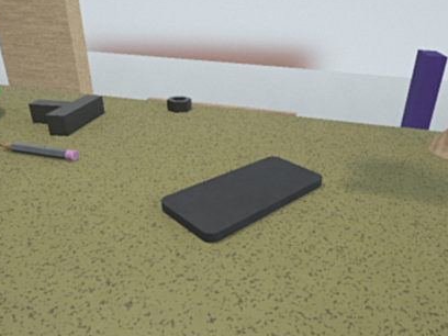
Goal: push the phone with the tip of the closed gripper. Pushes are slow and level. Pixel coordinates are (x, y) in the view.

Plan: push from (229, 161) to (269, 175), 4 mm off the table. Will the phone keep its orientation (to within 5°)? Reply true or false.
false

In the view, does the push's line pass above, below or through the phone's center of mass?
Above it

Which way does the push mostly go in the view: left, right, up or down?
right
